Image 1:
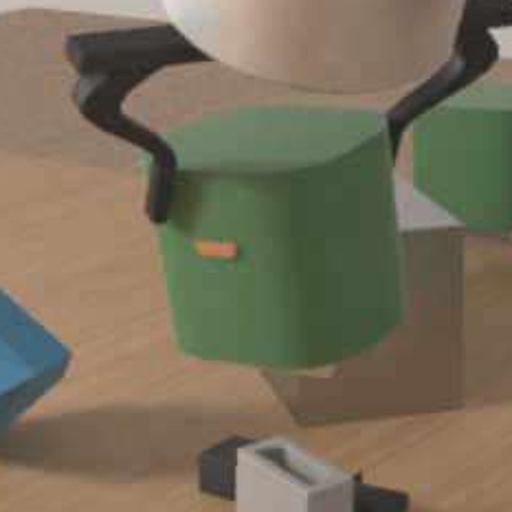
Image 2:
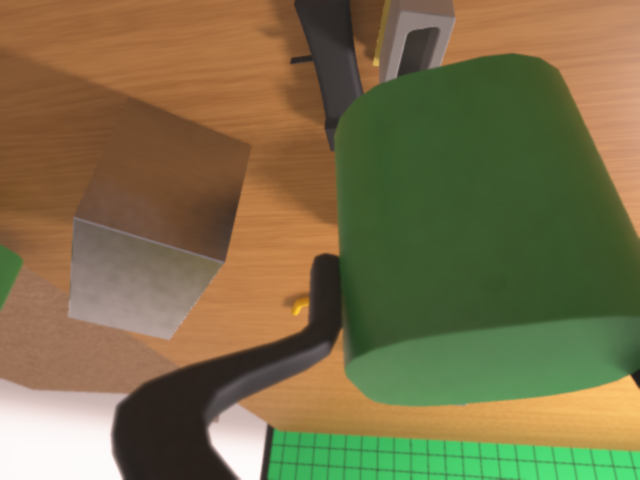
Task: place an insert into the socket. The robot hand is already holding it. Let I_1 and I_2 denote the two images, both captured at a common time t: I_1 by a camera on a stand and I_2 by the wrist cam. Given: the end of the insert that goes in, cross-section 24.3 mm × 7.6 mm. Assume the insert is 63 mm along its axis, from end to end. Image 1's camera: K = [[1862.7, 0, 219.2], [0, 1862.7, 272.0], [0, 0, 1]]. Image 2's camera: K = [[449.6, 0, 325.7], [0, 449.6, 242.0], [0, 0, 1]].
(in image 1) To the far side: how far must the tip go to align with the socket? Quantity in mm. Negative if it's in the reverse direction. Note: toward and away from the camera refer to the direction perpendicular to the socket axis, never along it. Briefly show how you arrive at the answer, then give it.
Image 1: tip at [297, 367], socket at [294, 463]
Image 2: tip at [438, 122], socket at [413, 66]
Let g be the gap along the axis, d the offset away from image 1's camera, and s the offset to the right in image 1
s ≈ 0.0 mm
In image 1 it looks 24.9 mm out along the axis: 0.89 g + 0.45 d = 24.9
In image 2 it looks 5.3 mm across the axis (right is positive): -0.83 d - 0.56 s = 5.3
Solving: g = 31.2 mm, d = -6.4 mm
Final answer: +6.4
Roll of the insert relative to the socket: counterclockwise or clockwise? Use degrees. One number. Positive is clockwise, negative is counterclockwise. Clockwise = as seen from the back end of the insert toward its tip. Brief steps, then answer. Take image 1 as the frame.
Across its tip, its midline runs from [261, 362] to [334, 372]
Matched to the socket, that would run from [271, 357] to [324, 378]
So it's rolled about 20° counterclockwise
Final answer: -20
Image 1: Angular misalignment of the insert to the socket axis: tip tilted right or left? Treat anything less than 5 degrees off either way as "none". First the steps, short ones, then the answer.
Tip at [297, 367]
50 mm back along its center line: [270, 187]
If it were straight, that would be at [302, 185]
The difference has a component of 31.4 px left
At about 3.98 px/mm, that's 31.4 / 3.98 = 7.9 mm
Its back end leans asin(7.9 / 50) = 9° that way, so its tip points right
Final answer: Right
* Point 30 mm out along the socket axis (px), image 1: [297, 361]
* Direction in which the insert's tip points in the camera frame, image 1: [0.15, 0.93, 0.35]
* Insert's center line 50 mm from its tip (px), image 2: [480, 308]
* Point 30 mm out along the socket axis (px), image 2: [418, 132]
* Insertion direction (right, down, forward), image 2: [0.08, -0.81, 0.58]
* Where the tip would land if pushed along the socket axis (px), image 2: [431, 53]
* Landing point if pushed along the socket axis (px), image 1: [294, 474]
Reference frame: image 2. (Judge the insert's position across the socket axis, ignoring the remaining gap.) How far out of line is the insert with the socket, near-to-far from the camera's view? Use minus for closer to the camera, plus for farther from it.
-3.4 mm
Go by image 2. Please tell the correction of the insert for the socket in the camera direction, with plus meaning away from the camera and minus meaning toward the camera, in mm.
+3.4 mm
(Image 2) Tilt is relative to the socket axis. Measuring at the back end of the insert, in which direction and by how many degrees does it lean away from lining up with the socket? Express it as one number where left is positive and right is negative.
-5°
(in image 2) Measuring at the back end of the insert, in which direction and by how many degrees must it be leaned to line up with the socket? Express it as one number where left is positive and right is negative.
+5°
